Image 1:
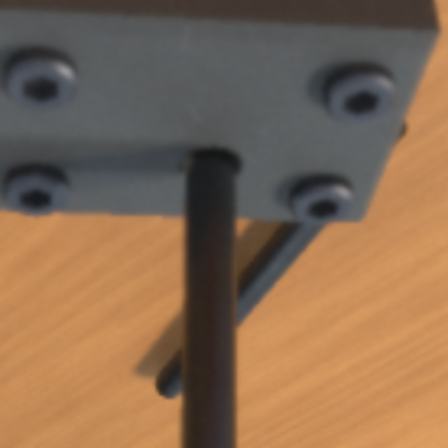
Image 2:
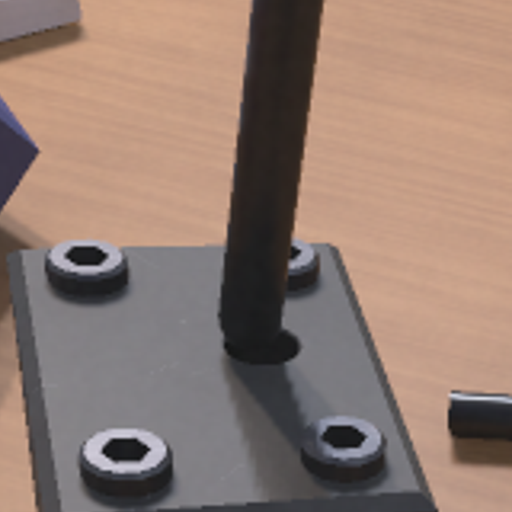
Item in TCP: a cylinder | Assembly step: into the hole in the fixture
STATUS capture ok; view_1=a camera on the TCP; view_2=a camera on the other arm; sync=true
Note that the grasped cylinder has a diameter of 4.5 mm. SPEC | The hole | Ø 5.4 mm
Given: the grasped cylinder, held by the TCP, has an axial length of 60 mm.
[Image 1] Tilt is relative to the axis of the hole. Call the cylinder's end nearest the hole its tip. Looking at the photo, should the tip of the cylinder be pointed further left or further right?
It should be pointed further left.
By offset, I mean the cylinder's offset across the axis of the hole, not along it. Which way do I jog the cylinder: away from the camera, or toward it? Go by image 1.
away
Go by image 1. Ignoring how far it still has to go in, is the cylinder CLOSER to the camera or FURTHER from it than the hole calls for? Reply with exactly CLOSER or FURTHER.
CLOSER
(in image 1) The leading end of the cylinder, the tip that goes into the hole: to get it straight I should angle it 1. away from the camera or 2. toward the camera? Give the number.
1
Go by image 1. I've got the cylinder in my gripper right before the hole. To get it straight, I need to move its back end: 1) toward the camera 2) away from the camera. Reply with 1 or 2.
1
